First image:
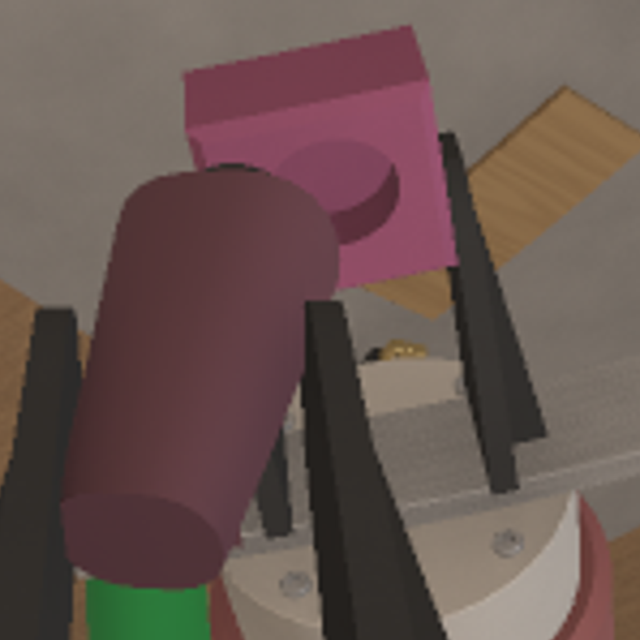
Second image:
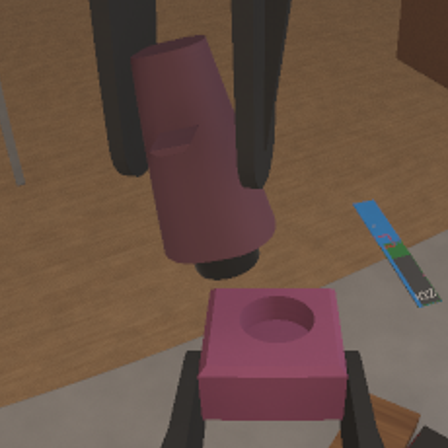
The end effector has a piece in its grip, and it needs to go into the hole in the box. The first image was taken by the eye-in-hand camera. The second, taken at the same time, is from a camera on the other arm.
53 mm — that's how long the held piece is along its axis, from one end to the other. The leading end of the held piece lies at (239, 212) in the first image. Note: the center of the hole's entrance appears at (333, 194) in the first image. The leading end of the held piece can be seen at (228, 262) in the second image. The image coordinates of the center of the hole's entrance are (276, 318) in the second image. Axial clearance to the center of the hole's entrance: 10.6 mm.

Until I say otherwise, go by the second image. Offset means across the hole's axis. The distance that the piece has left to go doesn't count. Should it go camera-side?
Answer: Yes.
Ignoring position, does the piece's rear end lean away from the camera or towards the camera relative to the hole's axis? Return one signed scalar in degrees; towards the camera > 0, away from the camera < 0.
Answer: -3
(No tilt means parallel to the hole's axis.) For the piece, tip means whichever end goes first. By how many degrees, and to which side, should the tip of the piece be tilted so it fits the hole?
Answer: 12° to the left
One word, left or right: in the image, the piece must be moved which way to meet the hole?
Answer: right
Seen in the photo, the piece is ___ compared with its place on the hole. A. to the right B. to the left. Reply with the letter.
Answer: B
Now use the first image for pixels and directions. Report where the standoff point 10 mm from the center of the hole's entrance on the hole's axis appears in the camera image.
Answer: (341, 241)
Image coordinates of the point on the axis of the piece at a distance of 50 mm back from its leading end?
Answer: (144, 522)
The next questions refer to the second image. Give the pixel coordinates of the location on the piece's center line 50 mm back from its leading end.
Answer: (170, 58)
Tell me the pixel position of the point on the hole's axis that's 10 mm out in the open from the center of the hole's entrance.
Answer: (277, 284)
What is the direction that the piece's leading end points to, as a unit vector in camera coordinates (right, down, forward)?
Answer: [0.21, 0.92, 0.33]
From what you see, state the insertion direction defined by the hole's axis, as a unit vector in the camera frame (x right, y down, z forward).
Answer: [0.00, 0.93, 0.38]
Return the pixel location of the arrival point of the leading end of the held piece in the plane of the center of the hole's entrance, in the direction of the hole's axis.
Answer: (229, 297)
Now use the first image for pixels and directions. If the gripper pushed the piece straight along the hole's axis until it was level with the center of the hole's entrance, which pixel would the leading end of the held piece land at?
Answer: (235, 163)
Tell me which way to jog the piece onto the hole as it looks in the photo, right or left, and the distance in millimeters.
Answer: Right, 12 millimeters
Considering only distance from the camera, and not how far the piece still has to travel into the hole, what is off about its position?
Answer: It is too close to the camera
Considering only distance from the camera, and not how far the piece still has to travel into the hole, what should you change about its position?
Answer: Move it farther from the camera
